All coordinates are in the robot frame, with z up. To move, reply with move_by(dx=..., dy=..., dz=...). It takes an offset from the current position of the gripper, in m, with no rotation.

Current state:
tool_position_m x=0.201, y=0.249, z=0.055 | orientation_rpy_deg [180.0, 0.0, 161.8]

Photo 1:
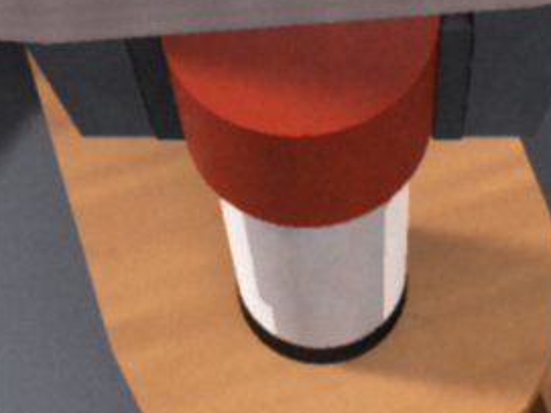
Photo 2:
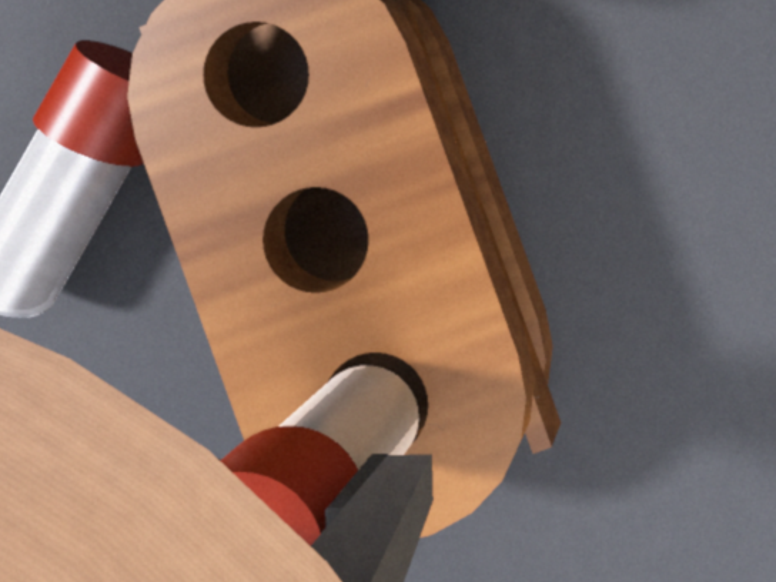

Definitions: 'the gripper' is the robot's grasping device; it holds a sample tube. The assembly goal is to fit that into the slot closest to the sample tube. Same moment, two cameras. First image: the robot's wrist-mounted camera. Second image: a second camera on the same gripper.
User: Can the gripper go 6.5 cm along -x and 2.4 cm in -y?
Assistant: move_by(dx=-0.065, dy=-0.024, dz=0.000)
